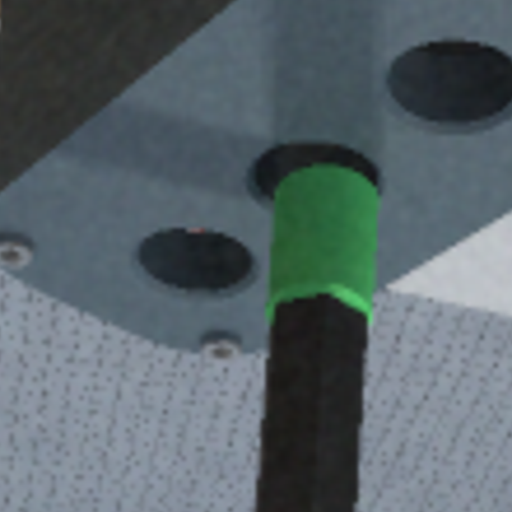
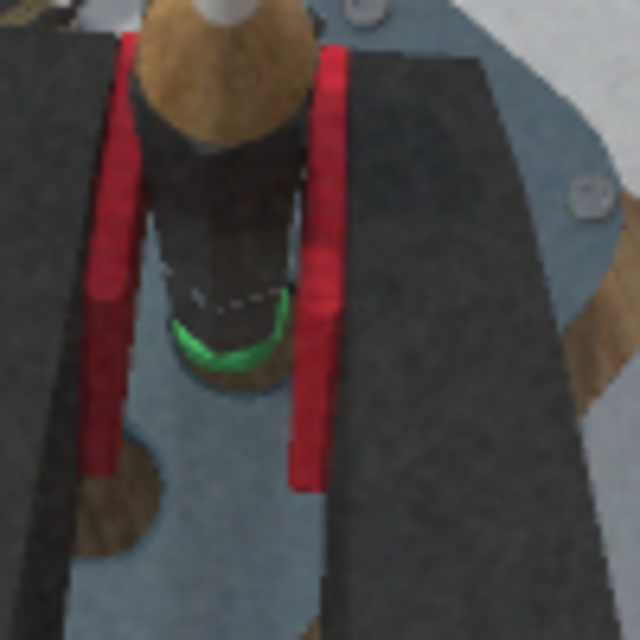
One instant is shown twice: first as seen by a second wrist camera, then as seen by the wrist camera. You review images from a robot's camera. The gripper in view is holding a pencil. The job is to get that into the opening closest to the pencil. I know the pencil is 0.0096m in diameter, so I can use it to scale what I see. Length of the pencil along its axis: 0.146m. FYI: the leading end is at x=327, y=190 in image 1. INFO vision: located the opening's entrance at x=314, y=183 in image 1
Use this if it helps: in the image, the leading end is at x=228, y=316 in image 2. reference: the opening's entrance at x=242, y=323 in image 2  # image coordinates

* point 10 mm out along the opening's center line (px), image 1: x=308, y=278
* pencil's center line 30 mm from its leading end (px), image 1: x=307, y=471
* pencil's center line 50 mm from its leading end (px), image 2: x=228, y=249
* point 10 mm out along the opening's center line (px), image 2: x=243, y=303
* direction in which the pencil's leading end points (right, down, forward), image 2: [0.01, 0.28, 0.96]
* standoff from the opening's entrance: 0 mm
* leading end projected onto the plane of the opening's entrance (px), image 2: x=228, y=317
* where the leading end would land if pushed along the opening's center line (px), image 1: x=327, y=186
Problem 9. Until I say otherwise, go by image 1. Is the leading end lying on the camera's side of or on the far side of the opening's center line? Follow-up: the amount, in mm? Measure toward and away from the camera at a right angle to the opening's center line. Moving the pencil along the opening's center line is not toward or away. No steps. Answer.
0 mm
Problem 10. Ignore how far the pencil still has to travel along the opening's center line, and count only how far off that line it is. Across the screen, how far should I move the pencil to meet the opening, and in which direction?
1 mm to the left
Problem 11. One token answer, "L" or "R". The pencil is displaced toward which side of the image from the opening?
R
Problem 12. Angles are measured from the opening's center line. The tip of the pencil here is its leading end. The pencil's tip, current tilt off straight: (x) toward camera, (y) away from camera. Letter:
y
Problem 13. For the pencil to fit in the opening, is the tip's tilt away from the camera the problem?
Yes
